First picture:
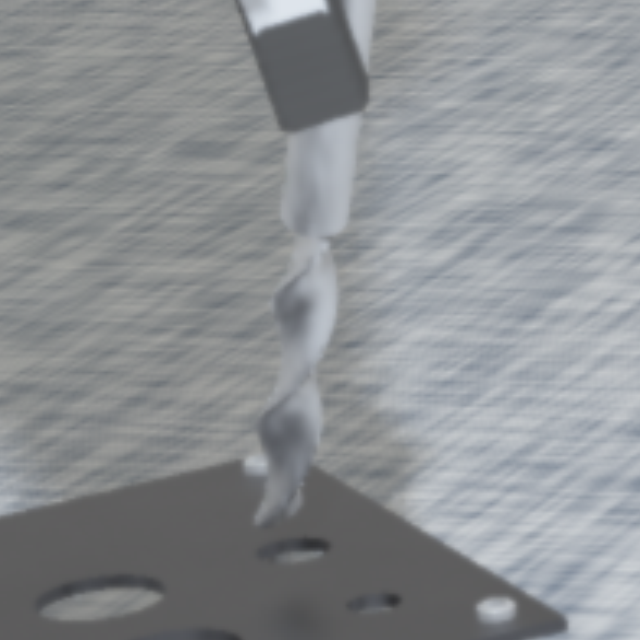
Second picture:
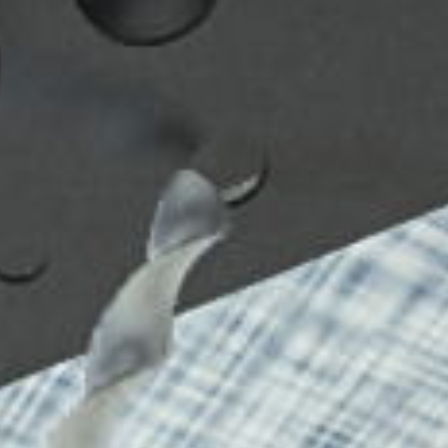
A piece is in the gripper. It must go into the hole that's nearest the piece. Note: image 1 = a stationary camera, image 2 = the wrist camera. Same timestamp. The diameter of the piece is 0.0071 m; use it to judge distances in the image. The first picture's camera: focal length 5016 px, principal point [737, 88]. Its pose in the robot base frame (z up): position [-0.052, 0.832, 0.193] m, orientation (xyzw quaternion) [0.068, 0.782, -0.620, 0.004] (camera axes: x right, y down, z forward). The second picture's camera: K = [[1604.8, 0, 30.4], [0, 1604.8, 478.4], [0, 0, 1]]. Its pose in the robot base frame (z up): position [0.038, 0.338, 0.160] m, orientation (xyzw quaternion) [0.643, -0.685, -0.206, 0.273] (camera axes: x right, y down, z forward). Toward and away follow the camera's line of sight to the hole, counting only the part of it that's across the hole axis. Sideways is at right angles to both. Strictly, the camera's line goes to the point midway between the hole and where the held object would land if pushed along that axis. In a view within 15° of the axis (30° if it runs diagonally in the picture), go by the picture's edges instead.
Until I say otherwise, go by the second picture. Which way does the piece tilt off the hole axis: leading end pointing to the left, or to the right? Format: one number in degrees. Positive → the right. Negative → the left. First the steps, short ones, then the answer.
Leading end at [203, 195]
30 mm back along its center line: [98, 415]
If it were straight, that would be at [274, 378]
The difference has a component of 179.1 px to the left
At about 12.04 px/mm, that's 179.1 / 12.04 = 14.9 mm
Its back end leans asin(14.9 / 30) = 30° that way, so its leading end points to the right
Answer: 30

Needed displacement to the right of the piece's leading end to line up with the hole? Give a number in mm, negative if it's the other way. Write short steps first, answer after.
Leading end at [203, 195], hole at [226, 172]
Gap along the axis ≈ 5.8 mm
Pushed straight in, it lands at [192, 165]
Its miss has a component of 29.5 px to the left
Scale that way ≈ 10.26 px/mm
Offset = 29.5 / 10.26 = 2.9 mm
Answer: 2.9

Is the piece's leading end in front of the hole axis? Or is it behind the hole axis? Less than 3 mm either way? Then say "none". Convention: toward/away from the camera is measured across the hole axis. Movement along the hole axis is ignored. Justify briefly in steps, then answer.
The second picture: leading end at [203, 195], hole at [226, 172]
The first picture: leading end at [278, 510], hole at [293, 550]
Let g be the gap along the axis, d the offset away from the second picture's camera, and s the offset to the right in the second picture
s ≈ -2.9 mm
In the second picture it looks 1.1 mm out along the axis: 0.52 g + 0.85 d + 0.01 s = 1.1
In the first picture it looks 4.5 mm out along the axis: 0.95 g + 0.11 d + 0.29 s = 4.5
Solving: g = 5.9 mm, d = -2.3 mm
Answer: none
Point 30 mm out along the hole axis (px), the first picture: [262, 286]
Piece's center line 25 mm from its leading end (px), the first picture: [298, 342]
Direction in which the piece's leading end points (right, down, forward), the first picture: [-0.14, 0.76, 0.64]
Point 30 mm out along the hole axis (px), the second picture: [298, 344]
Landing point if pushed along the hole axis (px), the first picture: [284, 561]

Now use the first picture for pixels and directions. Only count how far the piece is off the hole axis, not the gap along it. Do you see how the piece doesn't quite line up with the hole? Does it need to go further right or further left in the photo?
It needs to go further right.

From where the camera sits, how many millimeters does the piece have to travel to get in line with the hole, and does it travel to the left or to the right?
1.1 mm, to the right
